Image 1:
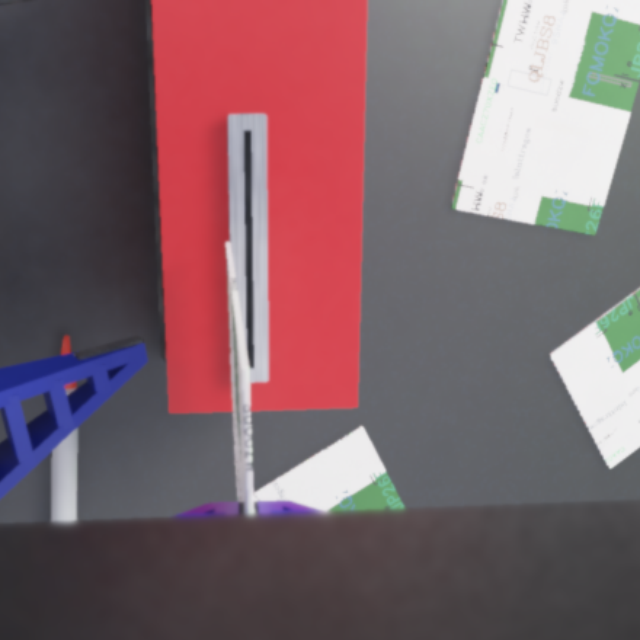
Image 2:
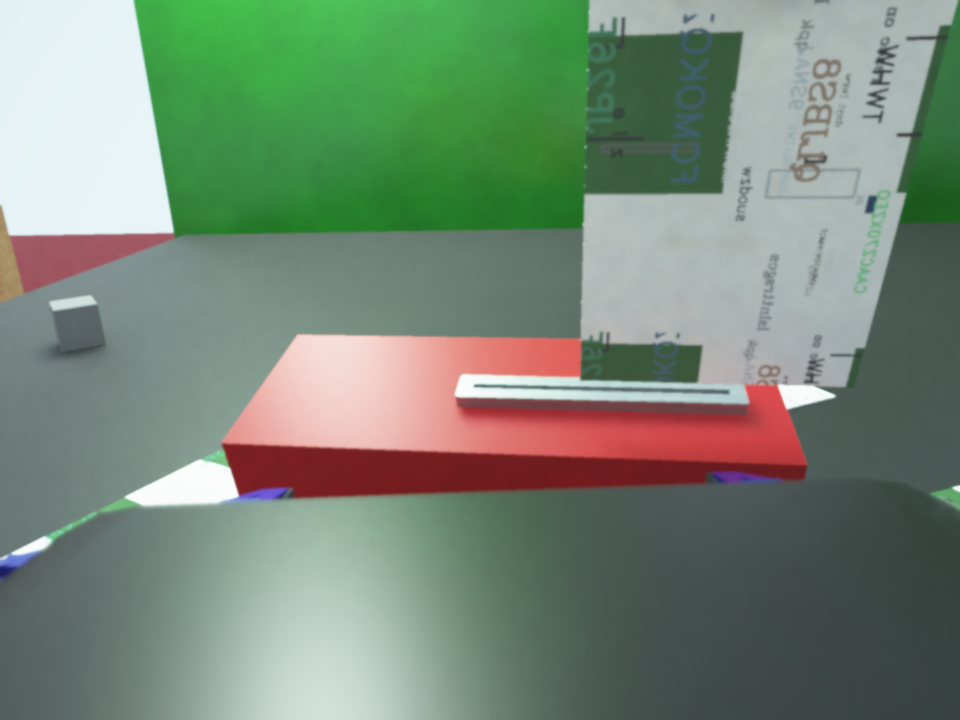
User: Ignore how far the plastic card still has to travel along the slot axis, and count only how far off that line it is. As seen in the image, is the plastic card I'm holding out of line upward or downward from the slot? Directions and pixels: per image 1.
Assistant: downward

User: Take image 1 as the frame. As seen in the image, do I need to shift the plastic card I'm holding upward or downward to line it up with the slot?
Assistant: upward

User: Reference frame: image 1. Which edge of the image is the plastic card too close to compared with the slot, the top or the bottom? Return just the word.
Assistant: bottom

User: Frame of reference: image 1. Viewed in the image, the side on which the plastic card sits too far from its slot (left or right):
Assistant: Left
